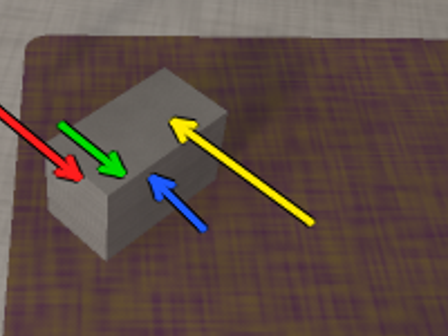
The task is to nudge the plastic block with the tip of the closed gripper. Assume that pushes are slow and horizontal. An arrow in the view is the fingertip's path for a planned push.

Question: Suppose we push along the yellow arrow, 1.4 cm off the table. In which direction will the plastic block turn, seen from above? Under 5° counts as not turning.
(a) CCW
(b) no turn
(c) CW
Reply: a
